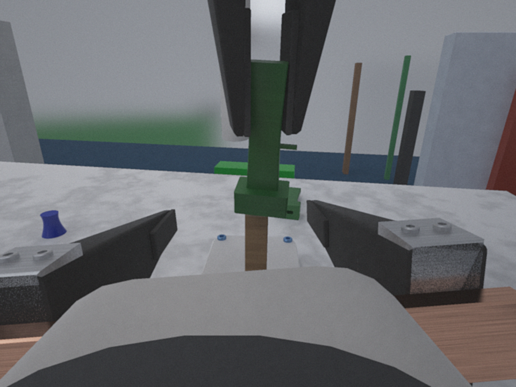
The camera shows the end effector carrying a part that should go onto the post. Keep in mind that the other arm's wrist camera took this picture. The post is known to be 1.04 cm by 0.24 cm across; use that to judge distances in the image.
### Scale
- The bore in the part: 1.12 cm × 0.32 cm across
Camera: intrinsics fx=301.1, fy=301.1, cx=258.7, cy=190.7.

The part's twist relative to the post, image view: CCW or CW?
CW
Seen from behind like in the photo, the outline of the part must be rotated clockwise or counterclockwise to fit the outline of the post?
counterclockwise
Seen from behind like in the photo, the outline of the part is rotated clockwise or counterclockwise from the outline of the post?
clockwise
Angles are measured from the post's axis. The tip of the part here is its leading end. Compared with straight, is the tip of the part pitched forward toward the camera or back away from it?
The tip is pitched back away from the camera.
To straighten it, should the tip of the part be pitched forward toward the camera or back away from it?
The tip should be pitched forward toward the camera.
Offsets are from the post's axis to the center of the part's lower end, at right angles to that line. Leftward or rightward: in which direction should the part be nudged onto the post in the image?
Leftward
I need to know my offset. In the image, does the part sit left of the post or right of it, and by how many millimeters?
Right of it, 2.2 mm
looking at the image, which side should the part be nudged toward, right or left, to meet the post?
left
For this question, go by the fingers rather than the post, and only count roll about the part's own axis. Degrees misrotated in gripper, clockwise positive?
+19°
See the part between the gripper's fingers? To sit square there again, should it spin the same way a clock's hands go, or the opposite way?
It should spin the opposite way to a clock's hands, by 19°.
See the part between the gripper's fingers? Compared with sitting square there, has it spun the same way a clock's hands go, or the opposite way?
It has spun the same way as a clock's hands, by 19°.
